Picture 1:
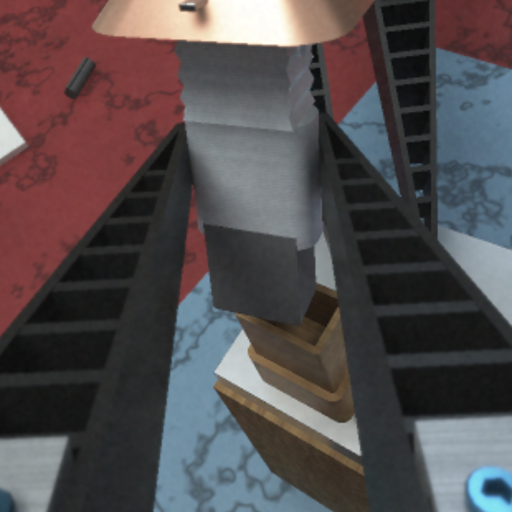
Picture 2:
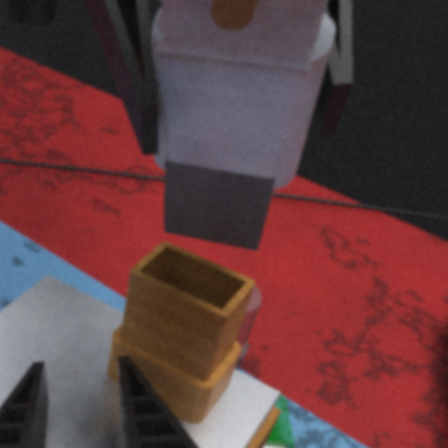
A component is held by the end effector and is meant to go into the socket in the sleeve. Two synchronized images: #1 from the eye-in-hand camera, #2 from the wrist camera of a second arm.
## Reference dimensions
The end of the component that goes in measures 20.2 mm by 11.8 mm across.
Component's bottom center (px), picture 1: [265, 300]
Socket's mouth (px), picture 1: [290, 305]
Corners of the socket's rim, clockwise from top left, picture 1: [268, 268], [341, 300], [315, 346], [241, 309]
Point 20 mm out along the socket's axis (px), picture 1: [270, 259]
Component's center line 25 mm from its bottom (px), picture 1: [257, 205]
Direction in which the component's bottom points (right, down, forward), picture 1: [0.08, 0.91, 0.41]
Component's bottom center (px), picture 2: [216, 221]
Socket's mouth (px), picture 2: [192, 276]
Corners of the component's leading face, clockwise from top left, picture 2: [179, 193], [266, 209], [255, 250], [166, 233]
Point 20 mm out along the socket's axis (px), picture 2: [212, 197]
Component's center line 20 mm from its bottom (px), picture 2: [224, 155]
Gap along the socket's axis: 11.6 mm
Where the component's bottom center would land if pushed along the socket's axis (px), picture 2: [205, 264]
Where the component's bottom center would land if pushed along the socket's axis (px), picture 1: [277, 326]
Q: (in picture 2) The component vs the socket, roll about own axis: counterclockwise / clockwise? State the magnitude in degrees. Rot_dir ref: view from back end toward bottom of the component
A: 16 degrees counterclockwise
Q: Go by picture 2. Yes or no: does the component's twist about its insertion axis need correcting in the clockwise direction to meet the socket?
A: Yes
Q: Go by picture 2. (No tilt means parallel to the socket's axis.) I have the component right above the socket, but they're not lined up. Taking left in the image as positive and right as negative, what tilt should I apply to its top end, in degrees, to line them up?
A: -5°
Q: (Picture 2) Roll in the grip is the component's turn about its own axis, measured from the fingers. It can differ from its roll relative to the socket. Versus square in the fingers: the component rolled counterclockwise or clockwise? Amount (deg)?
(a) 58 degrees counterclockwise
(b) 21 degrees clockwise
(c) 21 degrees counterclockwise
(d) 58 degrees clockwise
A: b
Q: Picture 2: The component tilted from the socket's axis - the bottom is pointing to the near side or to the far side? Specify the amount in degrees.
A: 22 degrees to the far side
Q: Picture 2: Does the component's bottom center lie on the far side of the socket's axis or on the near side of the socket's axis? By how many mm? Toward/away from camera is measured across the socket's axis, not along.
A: 5.6 mm to the far side
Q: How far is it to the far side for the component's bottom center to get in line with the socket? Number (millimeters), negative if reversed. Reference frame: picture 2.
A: -5.6
